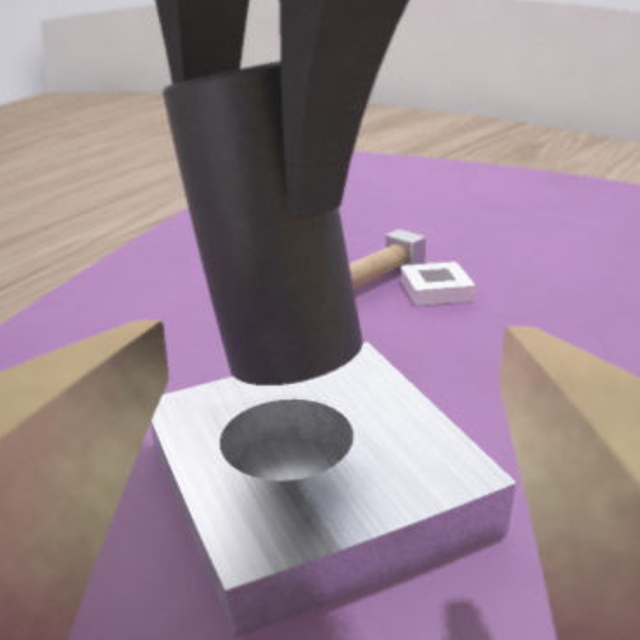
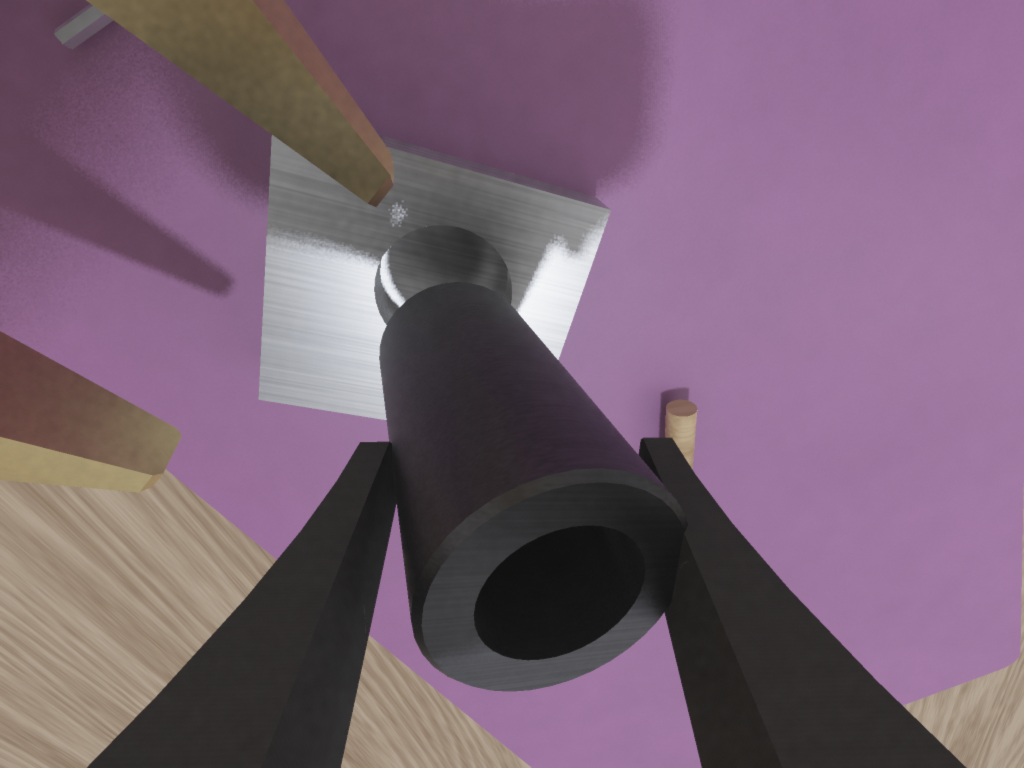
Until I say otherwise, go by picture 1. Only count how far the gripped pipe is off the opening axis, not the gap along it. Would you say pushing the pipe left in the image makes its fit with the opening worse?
No
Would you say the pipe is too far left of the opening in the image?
No
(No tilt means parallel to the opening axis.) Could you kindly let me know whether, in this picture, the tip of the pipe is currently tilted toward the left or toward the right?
The tip is tilted toward the right.
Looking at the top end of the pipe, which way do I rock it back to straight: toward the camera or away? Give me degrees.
Toward the camera, 6.3°
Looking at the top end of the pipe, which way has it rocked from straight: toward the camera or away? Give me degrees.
Away from the camera, 6.3°
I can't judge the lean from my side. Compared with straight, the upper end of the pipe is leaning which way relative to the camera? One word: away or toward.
away
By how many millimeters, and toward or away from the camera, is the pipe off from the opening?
5.4 mm away from the camera.
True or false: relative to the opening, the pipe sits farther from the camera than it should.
True
